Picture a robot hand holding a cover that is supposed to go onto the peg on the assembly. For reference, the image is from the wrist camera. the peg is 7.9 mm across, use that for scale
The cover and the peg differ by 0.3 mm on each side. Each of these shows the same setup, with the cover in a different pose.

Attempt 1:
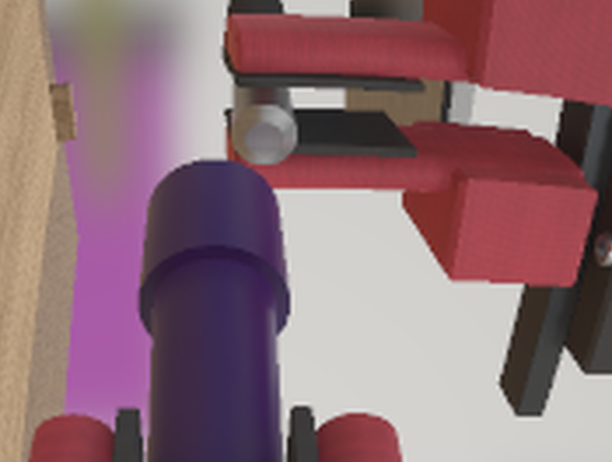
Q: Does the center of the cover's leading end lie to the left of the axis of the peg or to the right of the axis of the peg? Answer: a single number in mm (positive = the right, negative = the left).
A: -5.3

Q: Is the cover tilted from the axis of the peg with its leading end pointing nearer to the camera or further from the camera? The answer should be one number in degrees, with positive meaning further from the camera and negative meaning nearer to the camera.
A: -9

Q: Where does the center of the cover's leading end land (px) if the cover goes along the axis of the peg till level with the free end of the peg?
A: [218, 161]

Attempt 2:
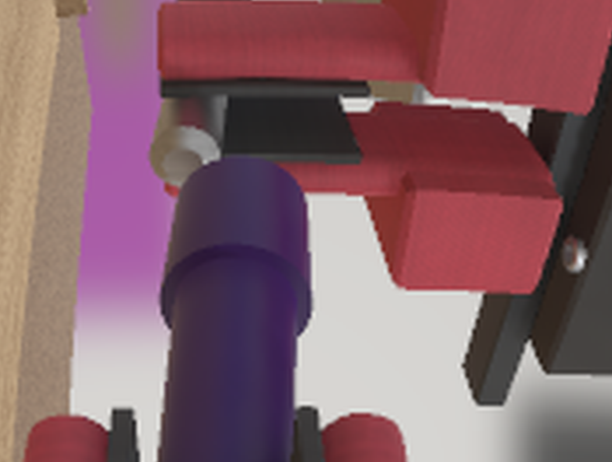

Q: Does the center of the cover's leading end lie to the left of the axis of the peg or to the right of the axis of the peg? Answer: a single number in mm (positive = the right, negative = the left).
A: 6.6

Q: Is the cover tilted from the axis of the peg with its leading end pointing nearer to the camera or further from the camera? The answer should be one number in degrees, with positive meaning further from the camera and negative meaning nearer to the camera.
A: 0

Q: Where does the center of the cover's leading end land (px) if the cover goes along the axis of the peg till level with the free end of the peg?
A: [244, 174]

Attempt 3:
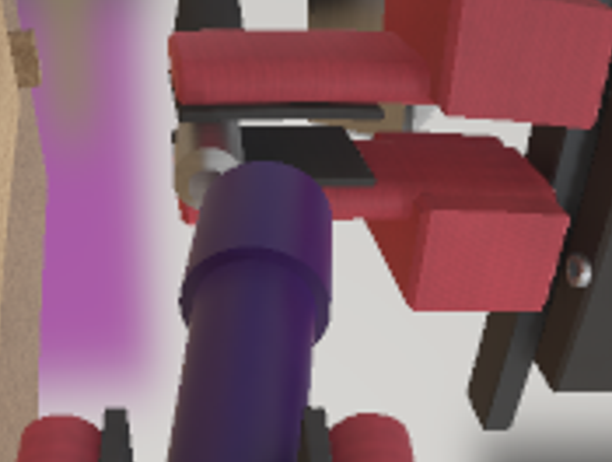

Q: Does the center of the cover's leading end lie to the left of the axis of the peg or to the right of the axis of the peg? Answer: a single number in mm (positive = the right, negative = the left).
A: 5.8

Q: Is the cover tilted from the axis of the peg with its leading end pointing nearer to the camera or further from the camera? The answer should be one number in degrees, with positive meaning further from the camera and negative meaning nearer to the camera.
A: -3

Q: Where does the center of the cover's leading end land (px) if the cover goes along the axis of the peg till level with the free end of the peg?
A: [262, 187]
